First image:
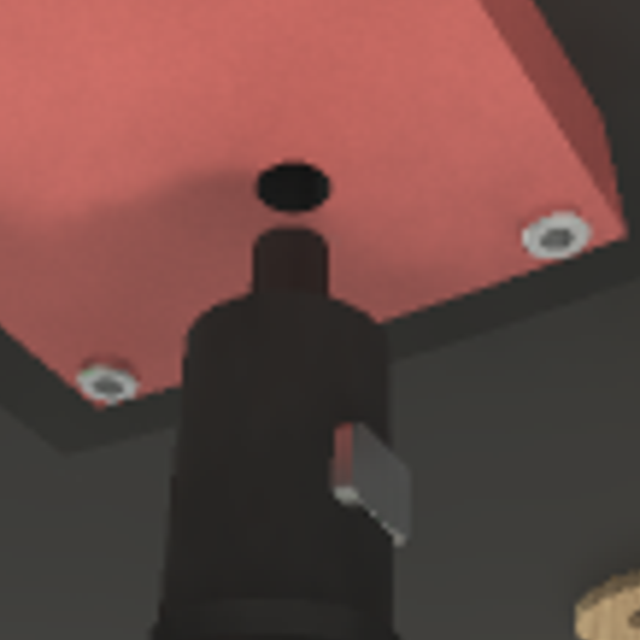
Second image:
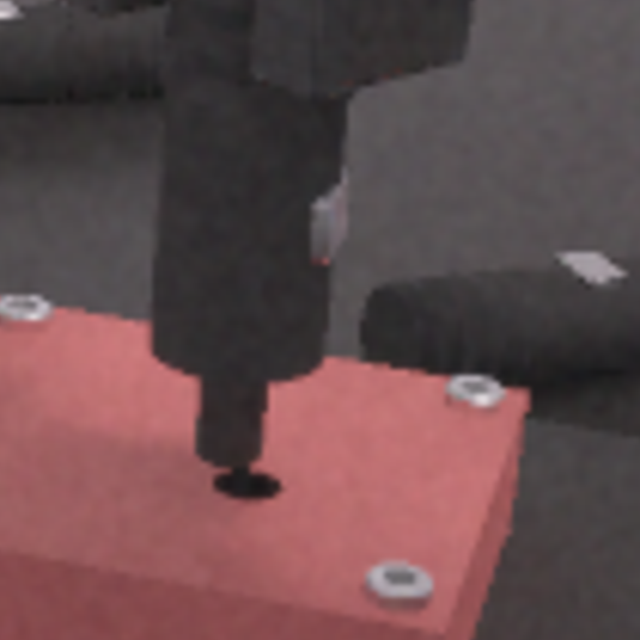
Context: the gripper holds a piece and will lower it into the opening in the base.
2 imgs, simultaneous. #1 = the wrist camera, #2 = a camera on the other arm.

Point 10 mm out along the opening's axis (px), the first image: x=292, y=273

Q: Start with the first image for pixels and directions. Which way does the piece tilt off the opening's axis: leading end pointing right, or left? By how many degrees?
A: 0.9° right

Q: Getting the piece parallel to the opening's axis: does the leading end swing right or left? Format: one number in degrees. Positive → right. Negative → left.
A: -0.9
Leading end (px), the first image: x=291, y=247

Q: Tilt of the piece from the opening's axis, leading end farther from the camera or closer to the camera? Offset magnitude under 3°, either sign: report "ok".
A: ok
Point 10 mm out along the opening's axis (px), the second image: x=256, y=395

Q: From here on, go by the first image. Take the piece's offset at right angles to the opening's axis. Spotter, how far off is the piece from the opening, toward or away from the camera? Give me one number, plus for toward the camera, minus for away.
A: -3 mm

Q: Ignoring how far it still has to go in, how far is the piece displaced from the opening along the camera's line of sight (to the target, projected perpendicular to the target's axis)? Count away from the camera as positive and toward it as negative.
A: +3 mm
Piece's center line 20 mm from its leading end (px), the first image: x=284, y=433
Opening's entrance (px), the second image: x=247, y=484
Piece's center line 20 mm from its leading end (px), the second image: x=243, y=269
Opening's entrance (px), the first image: x=293, y=188
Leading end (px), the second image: x=228, y=453
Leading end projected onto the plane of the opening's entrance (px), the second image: x=224, y=493
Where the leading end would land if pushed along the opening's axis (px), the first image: x=291, y=211
